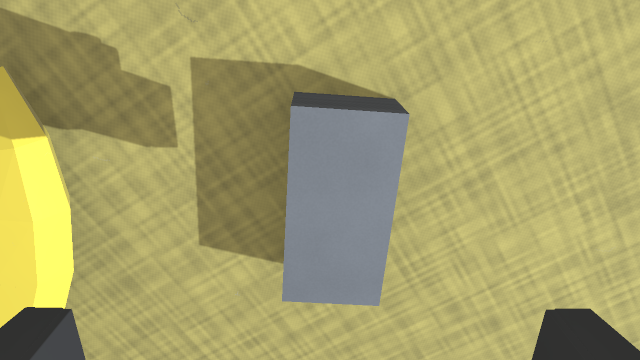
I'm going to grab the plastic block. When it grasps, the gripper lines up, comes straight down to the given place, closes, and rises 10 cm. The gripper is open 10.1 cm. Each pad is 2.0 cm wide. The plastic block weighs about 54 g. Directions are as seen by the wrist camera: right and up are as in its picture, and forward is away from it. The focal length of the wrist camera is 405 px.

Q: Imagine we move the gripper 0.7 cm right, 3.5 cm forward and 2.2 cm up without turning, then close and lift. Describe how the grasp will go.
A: The fingers miss it, and close on air.
